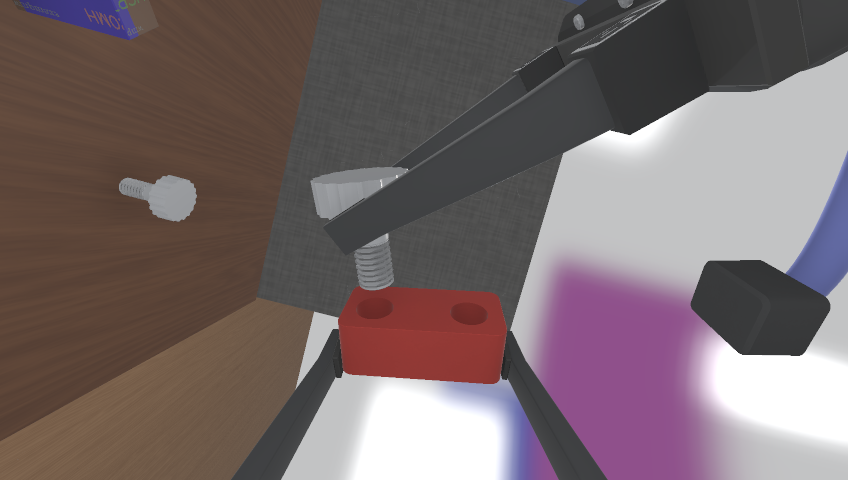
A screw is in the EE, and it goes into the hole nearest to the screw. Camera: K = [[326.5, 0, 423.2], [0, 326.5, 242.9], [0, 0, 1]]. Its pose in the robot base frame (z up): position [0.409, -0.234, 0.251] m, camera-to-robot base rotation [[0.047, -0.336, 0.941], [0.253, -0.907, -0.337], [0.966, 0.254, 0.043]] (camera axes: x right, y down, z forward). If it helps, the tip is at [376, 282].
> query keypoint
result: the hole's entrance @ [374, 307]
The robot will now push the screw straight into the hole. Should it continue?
Not yet. Swing the screw's back end 5.2° right and 3.7° towards the camera, pivoting on its tip. Move the screw 1 mm left and 7 mm towards the camera. Then guide it straight in.

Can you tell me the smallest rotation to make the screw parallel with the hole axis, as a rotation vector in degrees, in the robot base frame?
[6, 1, 2]

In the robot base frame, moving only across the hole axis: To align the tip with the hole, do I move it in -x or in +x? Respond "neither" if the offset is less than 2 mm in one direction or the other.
-x

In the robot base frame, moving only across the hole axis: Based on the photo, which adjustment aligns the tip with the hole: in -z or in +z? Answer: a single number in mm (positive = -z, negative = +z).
0

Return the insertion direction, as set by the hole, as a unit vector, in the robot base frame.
[0.07, -0.97, 0.23]

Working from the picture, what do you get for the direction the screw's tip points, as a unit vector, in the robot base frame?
[0.02, -0.94, 0.33]
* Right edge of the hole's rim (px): [393, 306]
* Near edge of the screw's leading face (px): [377, 290]
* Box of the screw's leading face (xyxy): [360, 275, 393, 290]
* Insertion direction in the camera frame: [-0.02, 0.92, 0.40]
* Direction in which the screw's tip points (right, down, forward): [0.08, 0.93, 0.35]
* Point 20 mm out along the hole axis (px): [372, 267]
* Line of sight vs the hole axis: 55.6°
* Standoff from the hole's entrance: 9 mm
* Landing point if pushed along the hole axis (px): [377, 298]
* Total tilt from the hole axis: 6.4°
